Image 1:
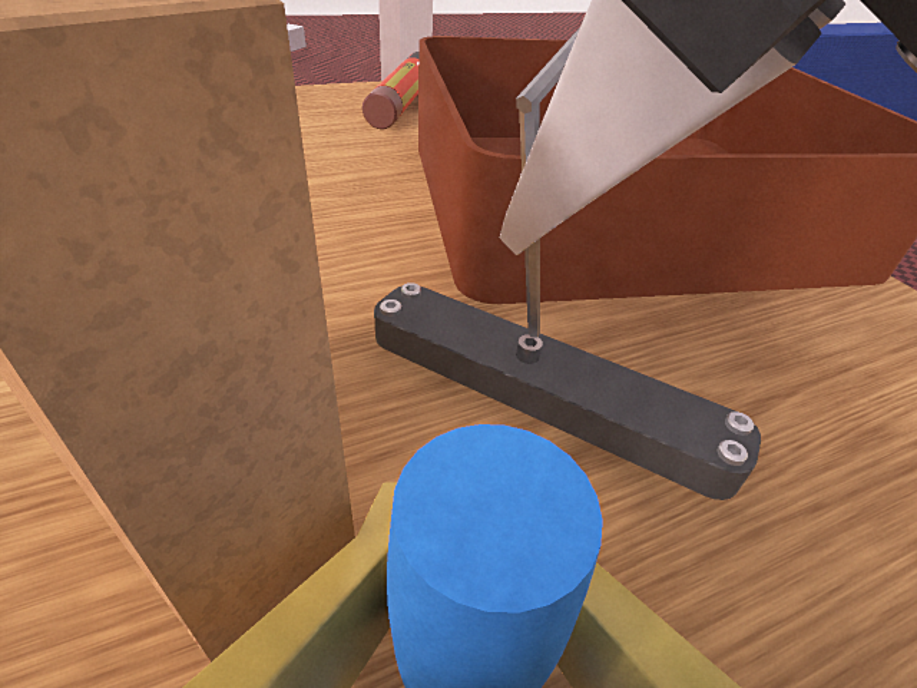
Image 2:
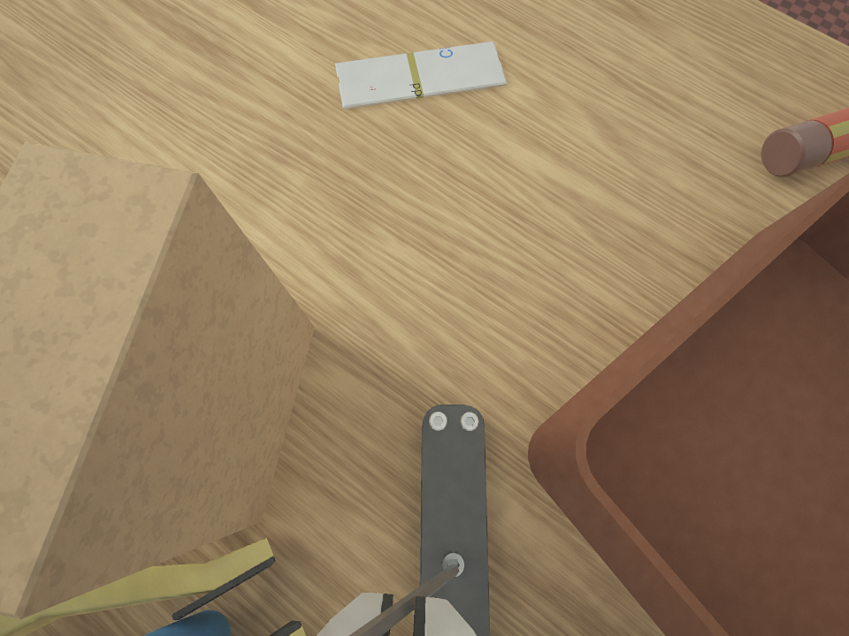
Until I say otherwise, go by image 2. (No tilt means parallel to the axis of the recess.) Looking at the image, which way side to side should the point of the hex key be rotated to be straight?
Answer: Left
